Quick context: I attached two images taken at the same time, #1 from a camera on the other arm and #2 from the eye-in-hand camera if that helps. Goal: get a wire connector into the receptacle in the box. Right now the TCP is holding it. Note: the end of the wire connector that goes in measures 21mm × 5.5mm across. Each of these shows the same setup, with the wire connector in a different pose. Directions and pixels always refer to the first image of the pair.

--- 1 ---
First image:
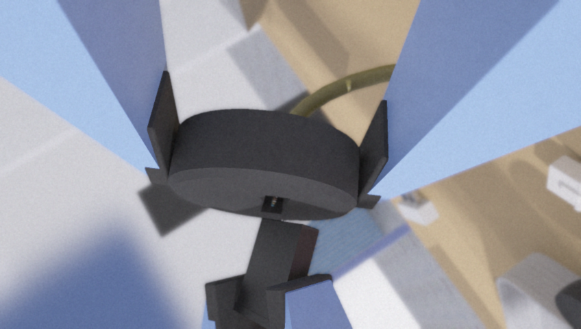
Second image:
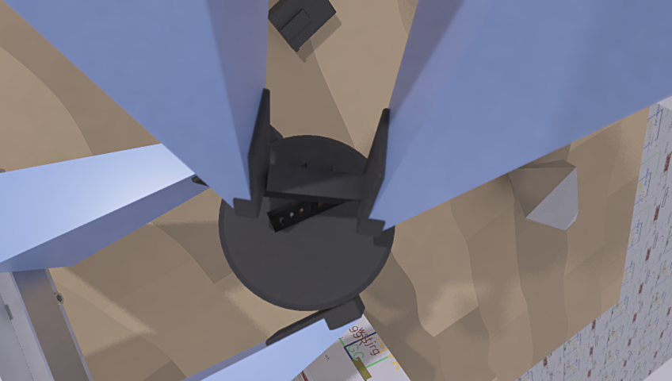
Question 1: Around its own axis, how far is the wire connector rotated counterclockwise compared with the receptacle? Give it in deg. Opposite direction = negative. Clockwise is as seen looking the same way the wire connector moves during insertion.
-28
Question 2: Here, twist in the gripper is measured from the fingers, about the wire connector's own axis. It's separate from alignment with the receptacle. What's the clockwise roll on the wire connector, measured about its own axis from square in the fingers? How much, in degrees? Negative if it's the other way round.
-4
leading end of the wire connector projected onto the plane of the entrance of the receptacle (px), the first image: (290, 207)
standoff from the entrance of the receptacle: 4.2 mm

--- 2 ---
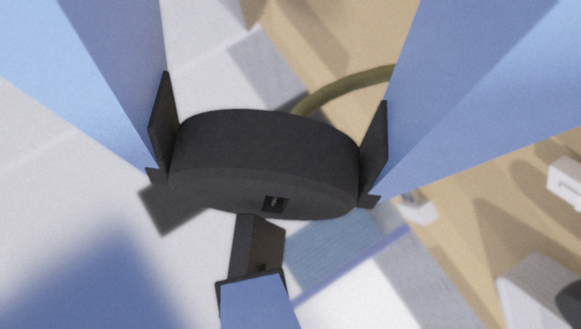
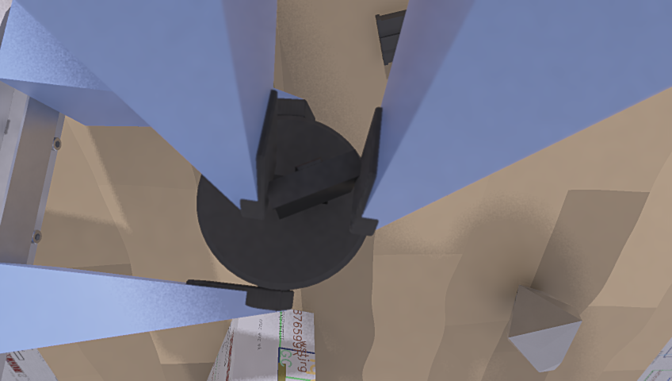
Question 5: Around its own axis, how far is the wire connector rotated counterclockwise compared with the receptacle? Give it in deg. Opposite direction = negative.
30
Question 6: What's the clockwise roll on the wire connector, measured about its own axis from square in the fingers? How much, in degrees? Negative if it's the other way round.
-30
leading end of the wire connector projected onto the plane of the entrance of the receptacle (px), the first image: (264, 208)
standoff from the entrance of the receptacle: 3.6 mm

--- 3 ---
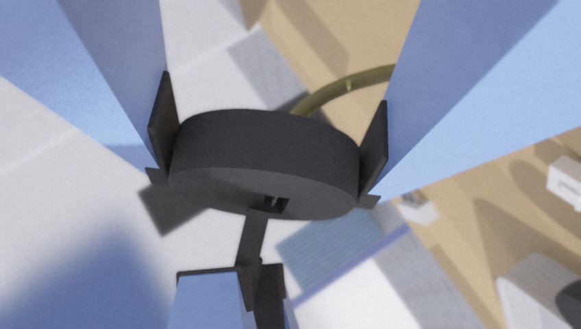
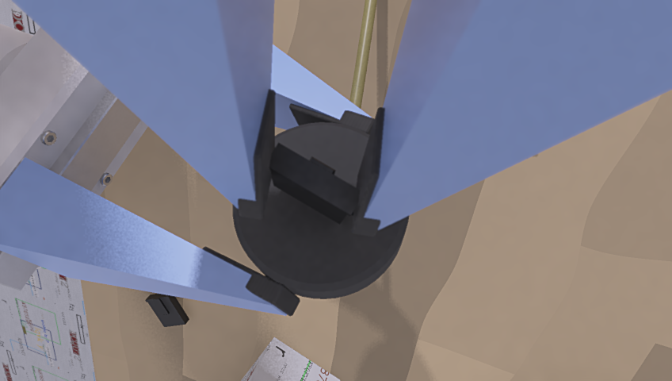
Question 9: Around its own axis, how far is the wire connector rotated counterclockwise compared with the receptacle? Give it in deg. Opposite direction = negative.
-1
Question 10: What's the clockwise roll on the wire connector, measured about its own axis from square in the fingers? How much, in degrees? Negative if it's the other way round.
22
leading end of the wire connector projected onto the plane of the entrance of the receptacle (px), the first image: (259, 201)
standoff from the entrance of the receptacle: 2.3 mm

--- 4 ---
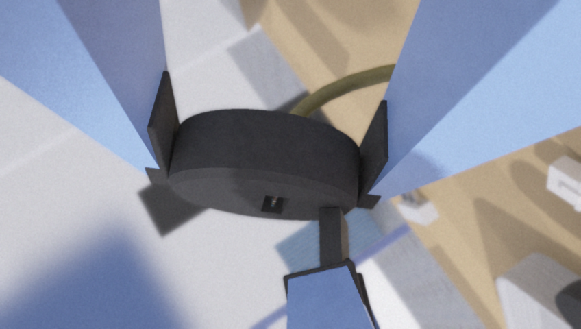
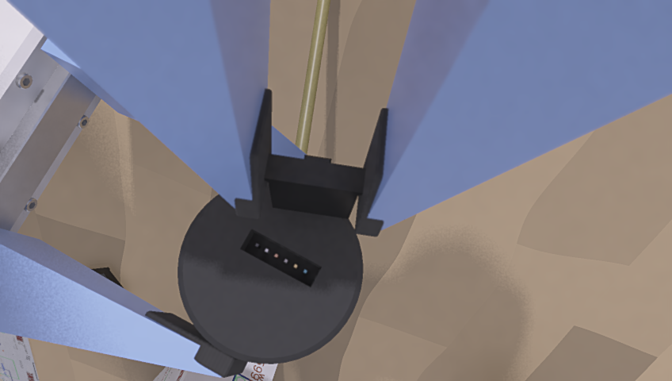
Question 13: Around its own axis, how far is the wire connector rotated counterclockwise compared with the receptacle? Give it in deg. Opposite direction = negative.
20
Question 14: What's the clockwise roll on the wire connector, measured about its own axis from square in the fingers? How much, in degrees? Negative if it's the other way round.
0
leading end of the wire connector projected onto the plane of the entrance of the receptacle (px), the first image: (334, 213)
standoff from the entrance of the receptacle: 0.6 mm

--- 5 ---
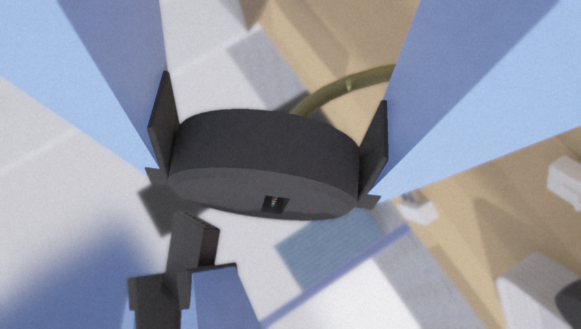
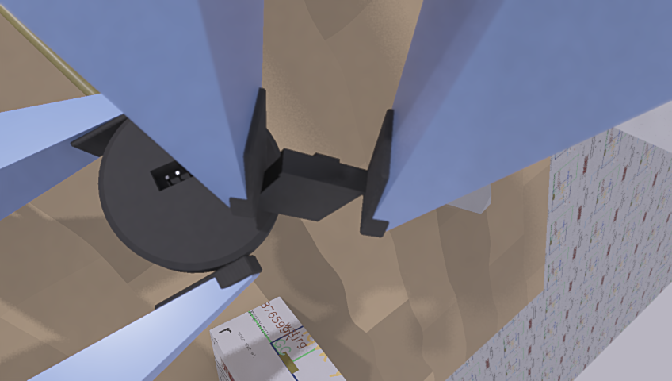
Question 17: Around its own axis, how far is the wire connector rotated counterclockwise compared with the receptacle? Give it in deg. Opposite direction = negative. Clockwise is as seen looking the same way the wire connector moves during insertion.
-33
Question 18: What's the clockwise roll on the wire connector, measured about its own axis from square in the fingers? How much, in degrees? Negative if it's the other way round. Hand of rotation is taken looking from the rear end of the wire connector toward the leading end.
-6
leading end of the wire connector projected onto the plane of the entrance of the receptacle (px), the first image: (198, 207)
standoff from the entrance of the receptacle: 3.7 mm
